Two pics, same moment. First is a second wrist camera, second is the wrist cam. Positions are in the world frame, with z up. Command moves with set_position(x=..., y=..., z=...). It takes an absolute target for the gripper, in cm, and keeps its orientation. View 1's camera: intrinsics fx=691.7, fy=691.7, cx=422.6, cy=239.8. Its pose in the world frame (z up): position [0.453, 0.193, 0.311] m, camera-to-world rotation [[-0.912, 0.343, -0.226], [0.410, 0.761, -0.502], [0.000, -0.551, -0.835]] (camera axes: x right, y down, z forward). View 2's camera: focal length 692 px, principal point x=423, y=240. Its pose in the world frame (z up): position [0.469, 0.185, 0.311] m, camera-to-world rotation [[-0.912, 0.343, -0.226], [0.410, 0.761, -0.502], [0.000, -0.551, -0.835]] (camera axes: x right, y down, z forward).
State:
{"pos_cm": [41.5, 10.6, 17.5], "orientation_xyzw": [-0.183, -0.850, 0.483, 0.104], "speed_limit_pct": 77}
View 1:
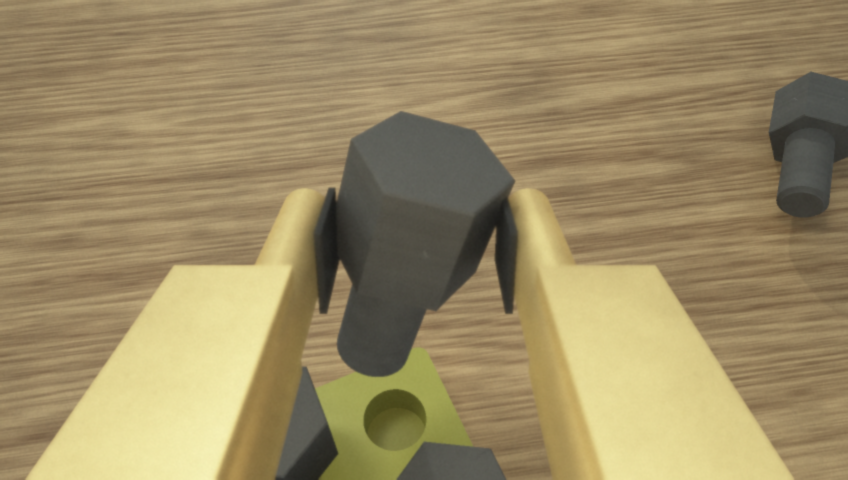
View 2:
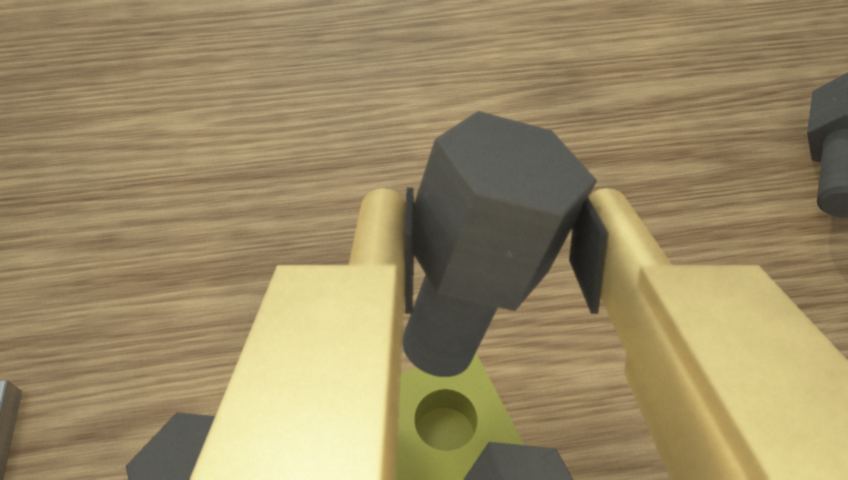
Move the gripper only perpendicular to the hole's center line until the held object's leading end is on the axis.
set_position(x=41.0, y=10.7, z=17.5)
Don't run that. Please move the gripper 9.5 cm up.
set_position(x=41.5, y=10.6, z=27.0)
